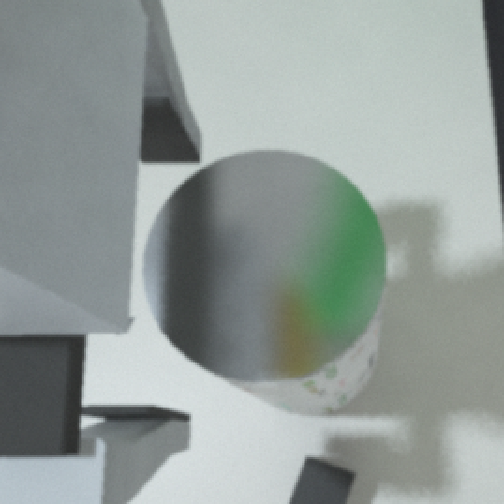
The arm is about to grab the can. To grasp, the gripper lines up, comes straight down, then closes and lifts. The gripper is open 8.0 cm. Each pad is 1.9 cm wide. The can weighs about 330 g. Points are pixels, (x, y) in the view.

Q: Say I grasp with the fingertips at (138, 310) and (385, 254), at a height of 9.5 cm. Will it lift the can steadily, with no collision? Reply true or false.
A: true
